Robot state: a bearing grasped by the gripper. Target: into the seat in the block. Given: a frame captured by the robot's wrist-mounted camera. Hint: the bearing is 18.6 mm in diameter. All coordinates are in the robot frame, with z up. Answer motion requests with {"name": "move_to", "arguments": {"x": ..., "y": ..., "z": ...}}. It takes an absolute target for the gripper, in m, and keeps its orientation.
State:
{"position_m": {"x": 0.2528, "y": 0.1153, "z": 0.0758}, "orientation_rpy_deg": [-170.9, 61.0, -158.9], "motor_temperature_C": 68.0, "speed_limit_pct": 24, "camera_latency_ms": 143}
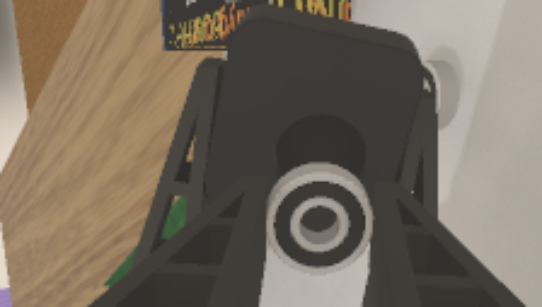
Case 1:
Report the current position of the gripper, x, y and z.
{"x": 0.2528, "y": 0.1153, "z": 0.0758}
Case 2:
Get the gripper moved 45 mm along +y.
{"name": "move_to", "arguments": {"x": 0.2528, "y": 0.1603, "z": 0.0758}}
